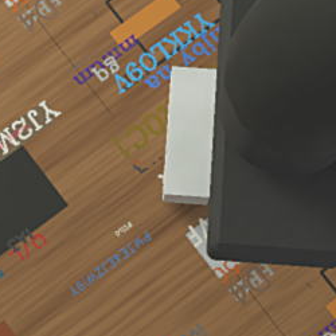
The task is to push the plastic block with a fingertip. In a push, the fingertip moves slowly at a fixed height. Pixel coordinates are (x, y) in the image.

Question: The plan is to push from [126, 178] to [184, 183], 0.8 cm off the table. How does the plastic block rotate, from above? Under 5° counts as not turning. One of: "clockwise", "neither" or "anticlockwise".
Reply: anticlockwise
